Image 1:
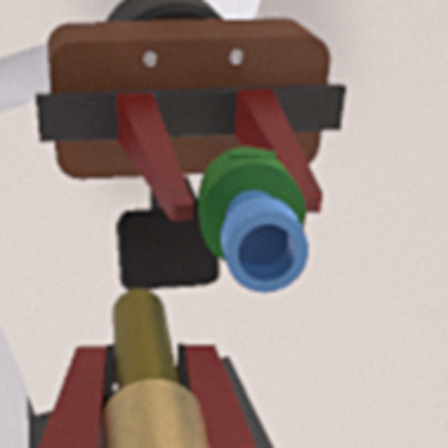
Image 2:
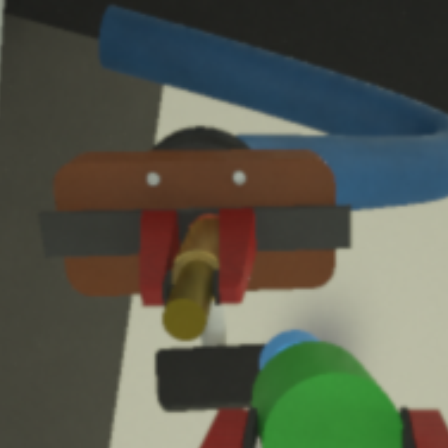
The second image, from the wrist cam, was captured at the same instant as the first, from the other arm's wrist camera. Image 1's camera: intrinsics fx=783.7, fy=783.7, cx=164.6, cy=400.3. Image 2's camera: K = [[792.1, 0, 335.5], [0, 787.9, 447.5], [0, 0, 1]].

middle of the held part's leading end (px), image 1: (267, 253)
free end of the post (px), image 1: (138, 313)
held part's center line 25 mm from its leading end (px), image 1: (257, 228)
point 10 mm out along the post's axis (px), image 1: (136, 295)
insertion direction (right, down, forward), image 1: [0.08, 0.53, -0.84]
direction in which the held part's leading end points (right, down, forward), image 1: [-0.02, 0.43, -0.90]
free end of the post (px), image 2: (184, 320)
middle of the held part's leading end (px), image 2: (294, 363)
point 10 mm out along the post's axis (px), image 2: (180, 331)
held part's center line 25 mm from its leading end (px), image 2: (305, 386)
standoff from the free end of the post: 0.43 cm
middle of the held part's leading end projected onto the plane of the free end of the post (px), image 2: (293, 358)
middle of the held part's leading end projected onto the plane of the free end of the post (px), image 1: (270, 260)
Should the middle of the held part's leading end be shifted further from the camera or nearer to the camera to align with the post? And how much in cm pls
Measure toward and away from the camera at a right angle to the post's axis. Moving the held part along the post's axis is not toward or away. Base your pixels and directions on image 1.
0.27 cm further
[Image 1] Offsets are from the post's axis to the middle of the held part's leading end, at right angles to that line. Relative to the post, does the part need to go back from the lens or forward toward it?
Back from the lens, 2.7 mm.
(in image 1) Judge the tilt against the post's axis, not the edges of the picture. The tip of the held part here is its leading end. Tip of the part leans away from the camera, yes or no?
No
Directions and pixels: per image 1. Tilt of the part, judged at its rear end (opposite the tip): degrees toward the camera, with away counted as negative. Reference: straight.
-8°
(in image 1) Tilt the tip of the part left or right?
Right
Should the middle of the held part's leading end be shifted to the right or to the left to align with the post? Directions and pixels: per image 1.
left
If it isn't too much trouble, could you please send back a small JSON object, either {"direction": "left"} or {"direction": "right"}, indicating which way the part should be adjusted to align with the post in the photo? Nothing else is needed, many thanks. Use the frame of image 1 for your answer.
{"direction": "left"}
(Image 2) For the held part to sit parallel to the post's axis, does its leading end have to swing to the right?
yes
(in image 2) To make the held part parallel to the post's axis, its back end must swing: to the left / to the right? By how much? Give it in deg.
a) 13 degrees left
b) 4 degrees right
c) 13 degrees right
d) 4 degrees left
d
